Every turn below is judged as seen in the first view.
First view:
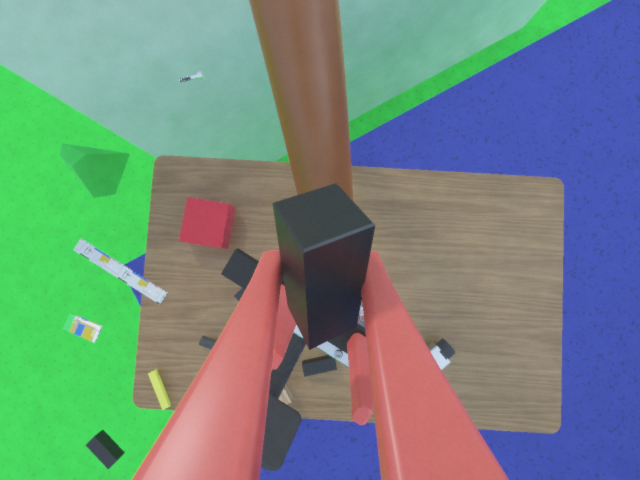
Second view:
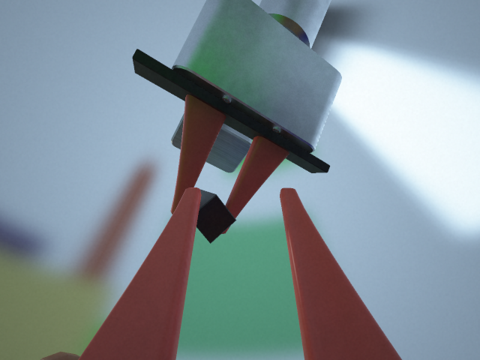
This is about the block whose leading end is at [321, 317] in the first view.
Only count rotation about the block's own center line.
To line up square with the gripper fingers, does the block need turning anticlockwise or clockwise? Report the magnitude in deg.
clockwise, 27°
